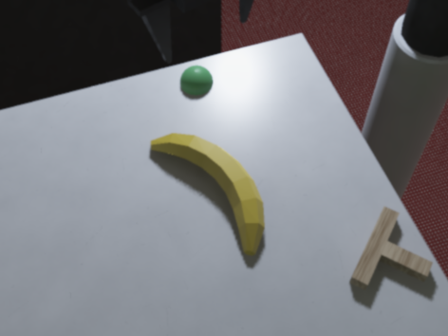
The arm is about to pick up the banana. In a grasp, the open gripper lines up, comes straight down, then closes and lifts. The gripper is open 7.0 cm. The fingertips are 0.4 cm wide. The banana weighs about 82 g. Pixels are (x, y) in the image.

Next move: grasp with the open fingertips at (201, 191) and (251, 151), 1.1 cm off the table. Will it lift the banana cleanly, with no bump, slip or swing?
Yes
